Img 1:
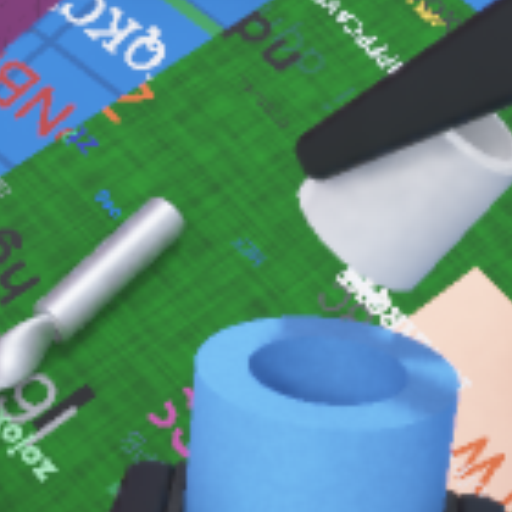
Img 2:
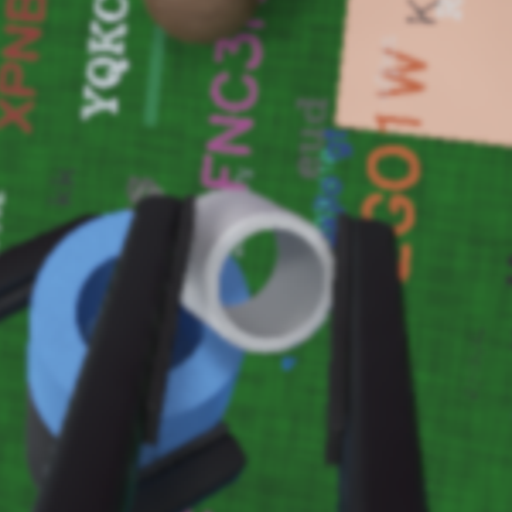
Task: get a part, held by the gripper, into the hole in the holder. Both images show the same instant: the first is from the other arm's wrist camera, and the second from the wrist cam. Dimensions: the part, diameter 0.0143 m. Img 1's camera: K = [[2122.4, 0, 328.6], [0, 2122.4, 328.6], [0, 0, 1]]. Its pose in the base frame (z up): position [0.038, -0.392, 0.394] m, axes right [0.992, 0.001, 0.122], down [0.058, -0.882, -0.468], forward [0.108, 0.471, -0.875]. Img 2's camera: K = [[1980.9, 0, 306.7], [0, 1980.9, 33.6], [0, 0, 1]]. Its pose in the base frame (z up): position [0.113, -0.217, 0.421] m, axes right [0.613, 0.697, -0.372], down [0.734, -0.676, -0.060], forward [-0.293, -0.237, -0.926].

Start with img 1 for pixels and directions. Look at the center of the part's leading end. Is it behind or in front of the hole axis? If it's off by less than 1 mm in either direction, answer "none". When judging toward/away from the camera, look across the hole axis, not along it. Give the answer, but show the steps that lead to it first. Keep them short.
Img 1: leading end at [358, 235], hole at [328, 370]
Img 2: leading end at [228, 254], hole at [142, 312]
Let g be the gap along the axis, d the offset away from img 1's camera, and s the offset to the right in img 1
s ≈ 1.5 mm
In img 1 it looks 12.9 mm out along the axis: 0.91 g + 0.42 d = 12.9
In img 2 it looks 8.0 mm across the axis (right is positive): 0.78 d + 0.63 s = 8.0
Solving: g = 10.0 mm, d = 9.0 mm
=> behind
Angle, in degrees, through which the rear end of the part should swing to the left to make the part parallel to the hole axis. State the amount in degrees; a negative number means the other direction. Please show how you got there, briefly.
Leading end at [358, 235]
10 mm back along its center line: [426, 161]
If it were straight, that would be at [369, 134]
The difference has a component of 58.8 px to the right
At about 10.83 px/mm, that's 58.8 / 10.83 = 5.4 mm
Its rear end leans asin(5.4 / 10) = 33° that way, so its leading end points to the left
=> 33
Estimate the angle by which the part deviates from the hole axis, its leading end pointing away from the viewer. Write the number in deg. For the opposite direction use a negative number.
6
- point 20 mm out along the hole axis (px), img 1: [350, 165]
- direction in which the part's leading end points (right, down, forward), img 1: [-0.62, 0.67, 0.42]
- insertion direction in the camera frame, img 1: [-0.10, 0.91, 0.40]
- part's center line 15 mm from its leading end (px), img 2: [269, 281]
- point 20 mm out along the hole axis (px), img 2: [154, 246]
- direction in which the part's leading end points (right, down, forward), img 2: [-0.32, -0.08, 0.95]
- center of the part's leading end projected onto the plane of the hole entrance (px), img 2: [218, 287]
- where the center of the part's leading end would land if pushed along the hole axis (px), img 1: [348, 332]
